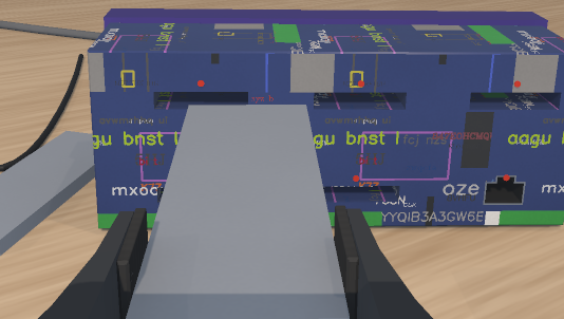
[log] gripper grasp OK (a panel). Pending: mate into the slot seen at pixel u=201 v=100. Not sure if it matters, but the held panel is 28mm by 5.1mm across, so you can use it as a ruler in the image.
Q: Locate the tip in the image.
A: [247, 114]

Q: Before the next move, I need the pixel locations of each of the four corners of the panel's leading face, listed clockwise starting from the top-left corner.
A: [188, 104], [306, 104], [305, 124], [189, 125]

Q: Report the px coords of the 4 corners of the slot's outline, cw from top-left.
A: [153, 91], [248, 92], [248, 109], [154, 109]

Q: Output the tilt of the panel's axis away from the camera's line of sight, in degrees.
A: 20

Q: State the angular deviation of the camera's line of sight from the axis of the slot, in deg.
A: 20

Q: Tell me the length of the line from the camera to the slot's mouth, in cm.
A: 21.5 cm

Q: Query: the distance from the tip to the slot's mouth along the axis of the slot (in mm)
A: 43.4

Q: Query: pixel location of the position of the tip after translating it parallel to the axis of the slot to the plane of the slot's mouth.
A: [247, 63]

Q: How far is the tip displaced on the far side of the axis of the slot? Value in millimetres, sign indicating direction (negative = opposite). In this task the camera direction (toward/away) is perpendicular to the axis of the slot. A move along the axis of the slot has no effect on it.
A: -13.2

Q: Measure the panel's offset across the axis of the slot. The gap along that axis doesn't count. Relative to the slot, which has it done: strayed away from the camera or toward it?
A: toward

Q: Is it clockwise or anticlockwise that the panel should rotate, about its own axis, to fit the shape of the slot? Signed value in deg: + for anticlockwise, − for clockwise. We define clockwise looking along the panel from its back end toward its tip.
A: -1

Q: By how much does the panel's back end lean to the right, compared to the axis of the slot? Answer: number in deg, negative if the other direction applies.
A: -1

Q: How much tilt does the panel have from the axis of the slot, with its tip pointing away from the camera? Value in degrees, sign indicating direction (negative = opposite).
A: 1
